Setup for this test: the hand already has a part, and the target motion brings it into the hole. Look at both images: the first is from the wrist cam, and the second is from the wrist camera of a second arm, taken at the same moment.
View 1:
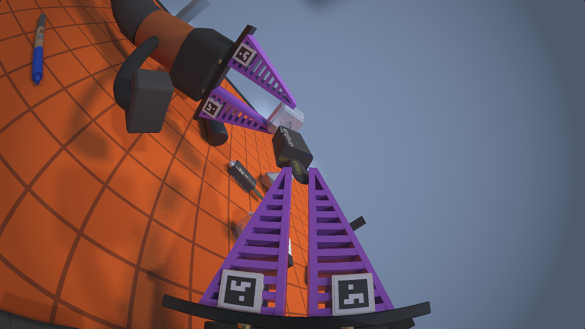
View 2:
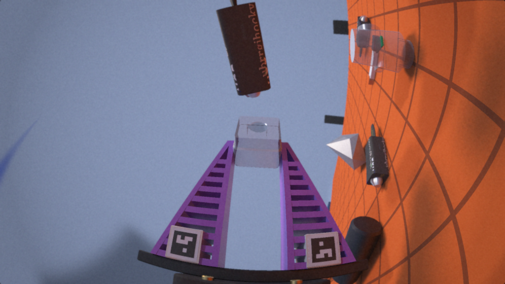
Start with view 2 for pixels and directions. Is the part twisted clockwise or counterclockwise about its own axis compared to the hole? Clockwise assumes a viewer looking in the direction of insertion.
Counterclockwise
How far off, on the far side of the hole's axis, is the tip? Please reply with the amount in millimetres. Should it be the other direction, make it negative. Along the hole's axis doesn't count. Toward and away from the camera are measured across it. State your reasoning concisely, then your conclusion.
View 2: tip at (254, 95), hole at (258, 126)
View 1: tip at (285, 135), hole at (285, 126)
Let g be the gap along the axis, d the offset away from view 2's camera, and s the offset to the right in view 2
s ≈ -2.9 mm
In view 2 it looks 17.3 mm out along the axis: 0.82 g + 0.57 d + 0.01 s = 17.3
In view 1 it looks -0.5 mm across the axis (right is positive): 0.78 d - 0.63 s = -0.5
Solving: g = 23.2 mm, d = -3.0 mm
So: -3.0
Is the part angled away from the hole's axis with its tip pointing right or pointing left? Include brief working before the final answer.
Tip at (254, 95)
30 mm back along its center line: (243, 42)
If it were straight, that would be at (255, 40)
The difference has a component of 12.4 px left
At about 2.07 px/mm, that's 12.4 / 2.07 = 6.0 mm
Its tail end leans asin(6.0 / 30) = 12° that way, so its tip points right
So: Right
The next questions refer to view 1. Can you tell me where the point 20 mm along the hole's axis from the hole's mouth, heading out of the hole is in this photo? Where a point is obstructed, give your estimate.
(286, 137)
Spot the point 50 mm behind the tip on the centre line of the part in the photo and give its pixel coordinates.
(295, 162)
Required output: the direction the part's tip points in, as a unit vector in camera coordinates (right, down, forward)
[-0.16, -0.47, 0.87]
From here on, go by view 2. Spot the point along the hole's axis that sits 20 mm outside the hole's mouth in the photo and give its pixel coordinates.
(259, 98)
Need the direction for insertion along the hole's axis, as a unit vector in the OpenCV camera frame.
[-0.01, 0.77, 0.64]
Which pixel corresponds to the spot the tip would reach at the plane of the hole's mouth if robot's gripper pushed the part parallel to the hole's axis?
(253, 129)
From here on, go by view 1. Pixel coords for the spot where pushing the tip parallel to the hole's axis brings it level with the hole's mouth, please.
(284, 123)
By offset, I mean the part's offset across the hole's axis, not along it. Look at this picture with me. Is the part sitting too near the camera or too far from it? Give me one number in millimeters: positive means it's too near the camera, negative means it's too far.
+4.2 mm
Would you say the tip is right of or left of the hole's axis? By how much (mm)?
Left, 0.5 mm
